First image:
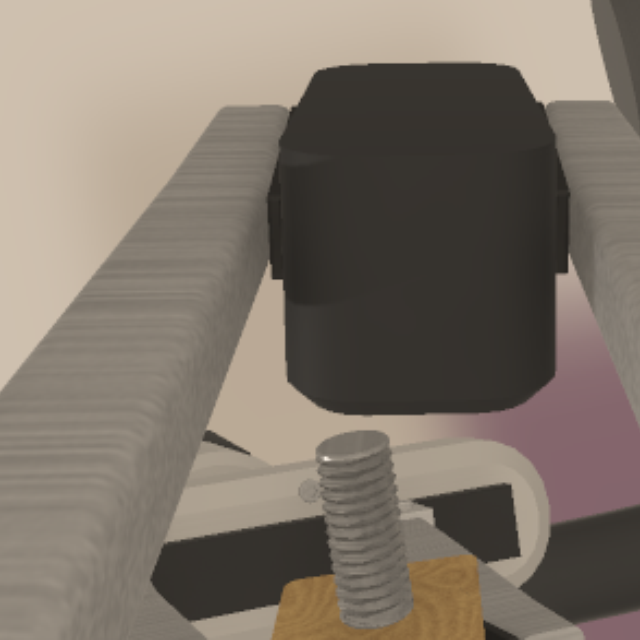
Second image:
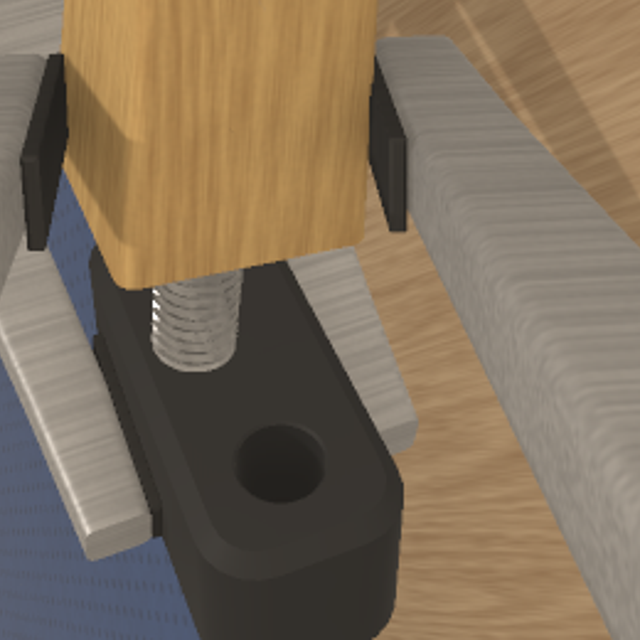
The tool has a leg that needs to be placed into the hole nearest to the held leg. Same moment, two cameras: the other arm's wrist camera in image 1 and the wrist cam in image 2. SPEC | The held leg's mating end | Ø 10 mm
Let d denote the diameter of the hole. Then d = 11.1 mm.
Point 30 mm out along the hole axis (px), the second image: [279, 298]
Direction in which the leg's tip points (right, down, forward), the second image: [-0.08, 0.87, 0.49]
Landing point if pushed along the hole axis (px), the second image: [200, 453]
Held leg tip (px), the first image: [351, 442]
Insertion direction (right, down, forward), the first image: [-0.01, -0.99, -0.14]
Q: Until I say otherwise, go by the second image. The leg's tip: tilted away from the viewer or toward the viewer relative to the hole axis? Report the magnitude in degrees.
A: Toward, 8°
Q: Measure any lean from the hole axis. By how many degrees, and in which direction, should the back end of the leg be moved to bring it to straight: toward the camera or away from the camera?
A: 8°, toward the camera
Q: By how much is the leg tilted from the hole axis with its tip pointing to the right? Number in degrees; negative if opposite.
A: -5
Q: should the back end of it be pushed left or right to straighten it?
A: left
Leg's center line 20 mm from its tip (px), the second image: [202, 204]
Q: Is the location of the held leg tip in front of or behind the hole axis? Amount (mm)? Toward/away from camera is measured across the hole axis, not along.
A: Behind, 1.7 mm
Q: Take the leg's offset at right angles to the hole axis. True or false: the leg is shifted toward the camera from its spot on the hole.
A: False
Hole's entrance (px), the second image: [280, 461]
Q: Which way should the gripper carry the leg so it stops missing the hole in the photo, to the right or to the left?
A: It should carry it to the right.
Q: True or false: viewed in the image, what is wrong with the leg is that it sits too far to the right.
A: False
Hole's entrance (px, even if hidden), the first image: [417, 271]
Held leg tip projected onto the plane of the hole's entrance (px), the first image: [348, 284]
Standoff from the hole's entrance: 20.9 mm
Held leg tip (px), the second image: [193, 343]
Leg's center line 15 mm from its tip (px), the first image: [369, 556]
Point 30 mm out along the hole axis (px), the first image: [420, 490]
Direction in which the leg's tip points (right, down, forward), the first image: [-0.14, -0.99, -0.04]
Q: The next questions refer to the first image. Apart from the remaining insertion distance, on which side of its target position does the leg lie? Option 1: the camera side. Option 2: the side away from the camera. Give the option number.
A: 1
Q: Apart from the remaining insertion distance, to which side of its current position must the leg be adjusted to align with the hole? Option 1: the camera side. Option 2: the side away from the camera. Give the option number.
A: 2
